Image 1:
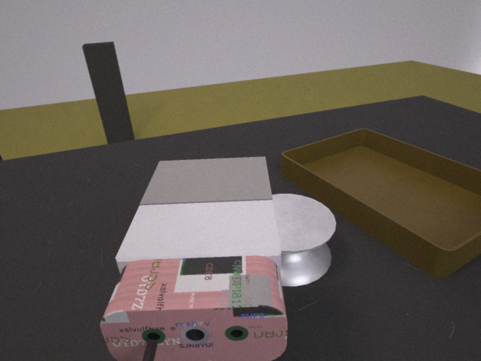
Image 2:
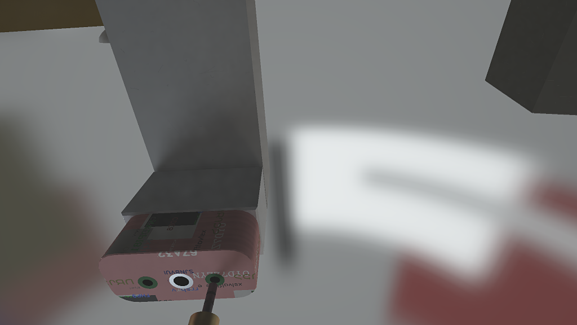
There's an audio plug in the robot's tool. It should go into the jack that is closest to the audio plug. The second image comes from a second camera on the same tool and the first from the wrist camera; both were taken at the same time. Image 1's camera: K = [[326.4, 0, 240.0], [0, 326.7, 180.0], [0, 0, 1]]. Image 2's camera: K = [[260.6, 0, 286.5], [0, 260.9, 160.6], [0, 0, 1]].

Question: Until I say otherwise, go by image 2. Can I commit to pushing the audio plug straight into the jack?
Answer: Yes. It's lined up and straight, so slide it straight in.
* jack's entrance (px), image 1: (153,336)
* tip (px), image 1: (152,341)
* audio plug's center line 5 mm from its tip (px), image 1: (149,356)
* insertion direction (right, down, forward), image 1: [-0.01, -0.50, 0.87]
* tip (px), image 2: (213,284)
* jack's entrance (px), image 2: (214,279)
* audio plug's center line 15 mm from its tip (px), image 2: (204,322)
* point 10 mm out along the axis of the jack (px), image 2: (208,303)
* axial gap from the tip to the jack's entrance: 1.8 mm
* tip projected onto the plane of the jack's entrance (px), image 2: (214,279)
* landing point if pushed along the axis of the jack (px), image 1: (154,336)
